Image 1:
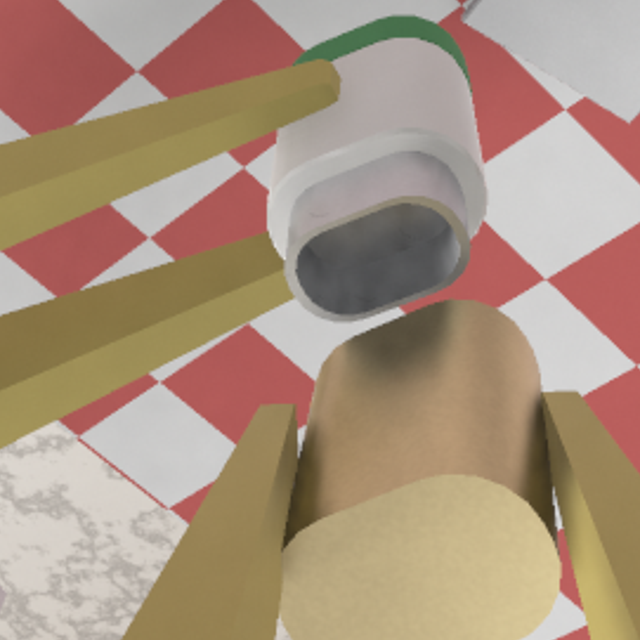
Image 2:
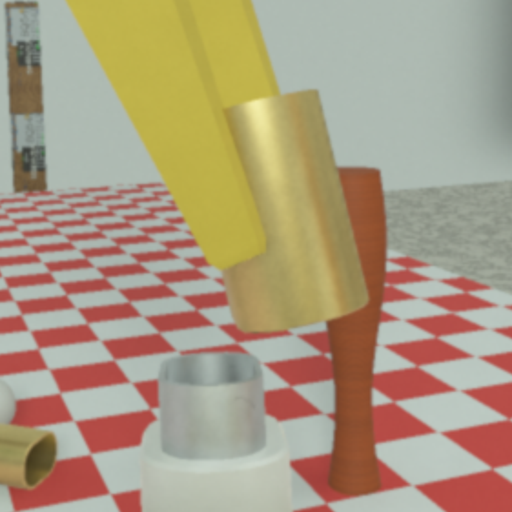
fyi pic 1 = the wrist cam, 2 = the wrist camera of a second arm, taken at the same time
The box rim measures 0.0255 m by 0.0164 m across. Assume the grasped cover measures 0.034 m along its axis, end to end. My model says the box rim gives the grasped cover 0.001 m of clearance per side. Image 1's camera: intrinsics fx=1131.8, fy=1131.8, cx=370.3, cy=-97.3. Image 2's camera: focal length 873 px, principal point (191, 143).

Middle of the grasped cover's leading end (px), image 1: (426, 385)
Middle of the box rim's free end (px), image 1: (377, 260)
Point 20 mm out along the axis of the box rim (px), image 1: (378, 368)
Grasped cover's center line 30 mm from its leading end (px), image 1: (416, 555)
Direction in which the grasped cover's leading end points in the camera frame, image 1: [0.08, -0.18, 0.98]
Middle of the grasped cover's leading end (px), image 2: (297, 309)
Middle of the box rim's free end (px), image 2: (209, 367)
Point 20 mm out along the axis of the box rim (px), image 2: (203, 243)
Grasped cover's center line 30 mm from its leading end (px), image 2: (254, 130)
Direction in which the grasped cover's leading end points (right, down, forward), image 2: [0.23, 0.97, -0.04]
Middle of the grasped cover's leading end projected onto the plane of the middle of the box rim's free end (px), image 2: (300, 363)
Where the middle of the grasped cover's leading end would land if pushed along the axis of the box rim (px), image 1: (423, 339)
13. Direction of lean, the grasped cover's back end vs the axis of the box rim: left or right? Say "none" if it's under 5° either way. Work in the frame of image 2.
Left
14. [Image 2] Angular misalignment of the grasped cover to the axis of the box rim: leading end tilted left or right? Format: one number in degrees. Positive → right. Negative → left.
10
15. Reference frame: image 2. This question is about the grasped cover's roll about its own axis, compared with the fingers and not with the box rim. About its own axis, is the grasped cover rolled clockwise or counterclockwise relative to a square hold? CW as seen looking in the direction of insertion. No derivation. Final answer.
Counterclockwise
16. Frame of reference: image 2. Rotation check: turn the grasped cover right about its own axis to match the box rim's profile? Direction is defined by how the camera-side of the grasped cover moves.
No
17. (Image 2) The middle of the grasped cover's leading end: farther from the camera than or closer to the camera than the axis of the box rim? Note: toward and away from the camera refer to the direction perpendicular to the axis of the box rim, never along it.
Farther
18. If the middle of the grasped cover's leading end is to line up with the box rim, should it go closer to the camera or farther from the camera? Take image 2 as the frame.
Closer
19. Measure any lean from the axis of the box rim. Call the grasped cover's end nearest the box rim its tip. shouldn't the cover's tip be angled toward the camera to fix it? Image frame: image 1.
yes
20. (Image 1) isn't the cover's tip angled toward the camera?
no
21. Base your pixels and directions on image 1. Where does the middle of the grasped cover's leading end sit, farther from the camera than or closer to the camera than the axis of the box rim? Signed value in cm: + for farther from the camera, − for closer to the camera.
1.3
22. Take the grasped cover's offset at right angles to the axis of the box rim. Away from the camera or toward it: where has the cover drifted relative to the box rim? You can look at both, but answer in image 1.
Away from it
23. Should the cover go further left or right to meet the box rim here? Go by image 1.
left
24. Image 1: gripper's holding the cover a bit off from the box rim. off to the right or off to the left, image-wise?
to the right
